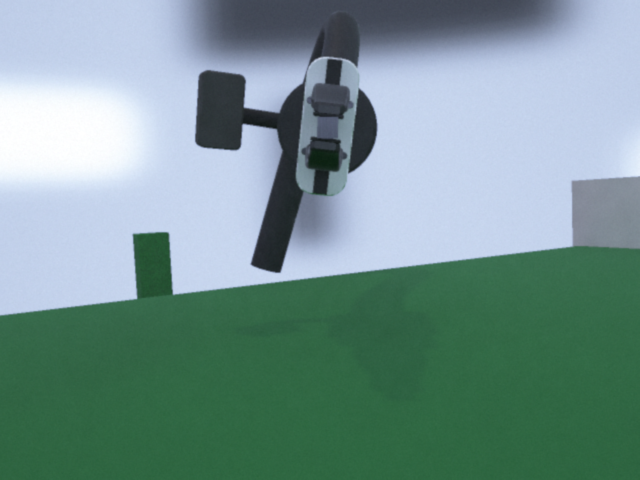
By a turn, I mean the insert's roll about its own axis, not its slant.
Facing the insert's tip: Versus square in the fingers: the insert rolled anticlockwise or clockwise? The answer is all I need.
Anticlockwise
